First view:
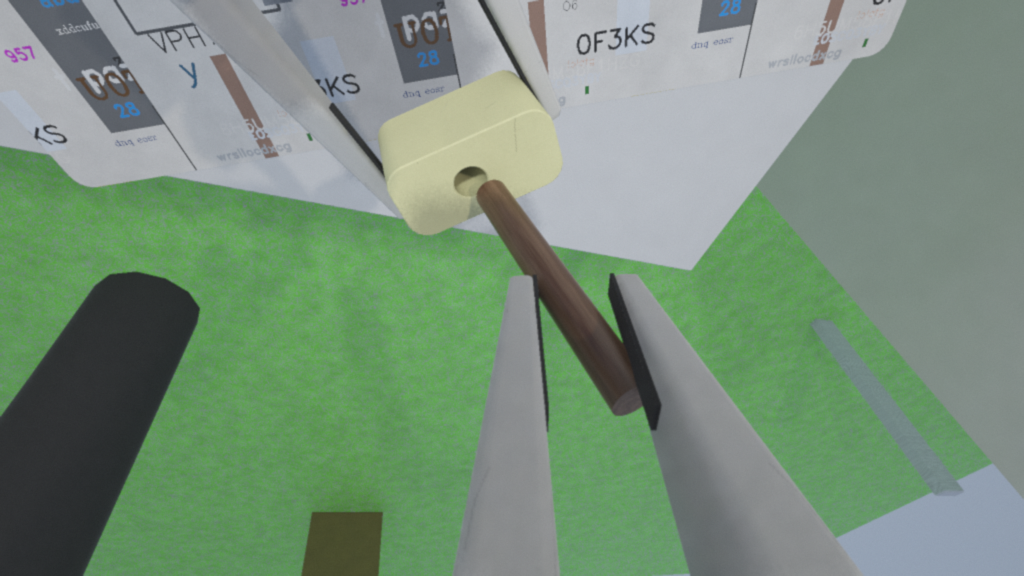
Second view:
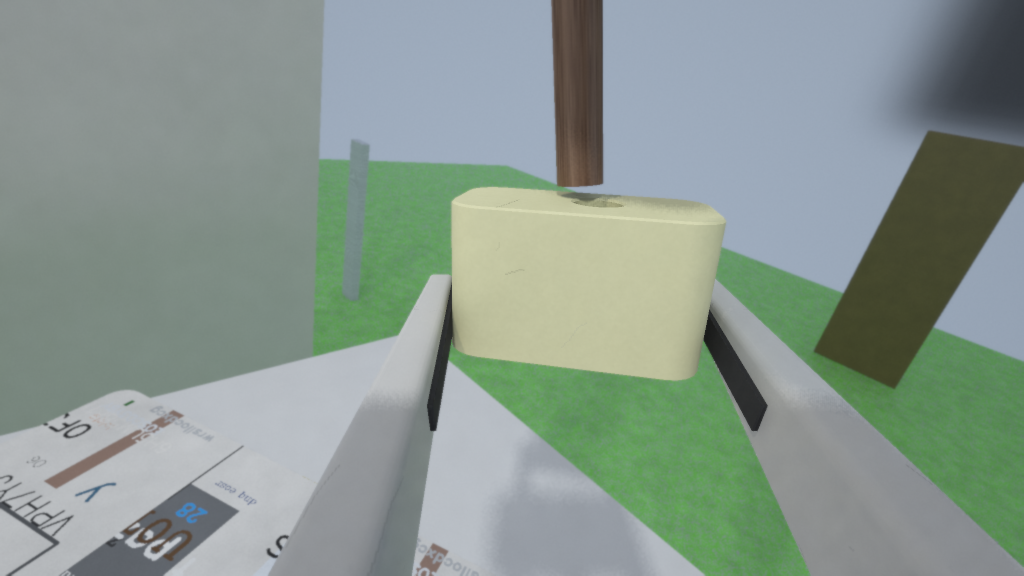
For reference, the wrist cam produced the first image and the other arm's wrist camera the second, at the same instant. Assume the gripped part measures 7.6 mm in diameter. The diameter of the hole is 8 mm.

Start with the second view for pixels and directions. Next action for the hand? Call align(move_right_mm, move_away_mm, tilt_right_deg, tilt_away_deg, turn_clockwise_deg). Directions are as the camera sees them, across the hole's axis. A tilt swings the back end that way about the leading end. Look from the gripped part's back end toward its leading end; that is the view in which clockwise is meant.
align(3.2, -3.8, 6, -2, 0)
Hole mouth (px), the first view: [471, 182]
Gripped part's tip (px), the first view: [491, 194]
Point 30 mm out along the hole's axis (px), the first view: [506, 265]
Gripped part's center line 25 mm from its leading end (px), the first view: [535, 258]
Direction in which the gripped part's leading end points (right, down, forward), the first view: [-0.38, -0.64, 0.66]
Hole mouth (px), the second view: [598, 202]
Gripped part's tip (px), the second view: [579, 184]
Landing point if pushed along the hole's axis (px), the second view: [578, 197]
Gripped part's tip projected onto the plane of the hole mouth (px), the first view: [489, 189]
